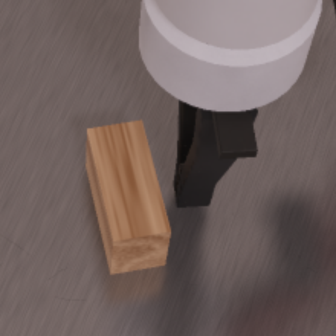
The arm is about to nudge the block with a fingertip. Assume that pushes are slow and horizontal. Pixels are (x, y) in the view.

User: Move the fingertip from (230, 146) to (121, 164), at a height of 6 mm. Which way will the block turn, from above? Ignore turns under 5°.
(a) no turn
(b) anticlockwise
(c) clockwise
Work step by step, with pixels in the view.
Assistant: In the view, it goes mostly left.
The center of mass is at (126, 197). Projected to the push's height, it's at (125, 209).
The push's line passes above the center of mass.
Pushing left, above the center of mass, turns it counterclockwise.
Answer: b
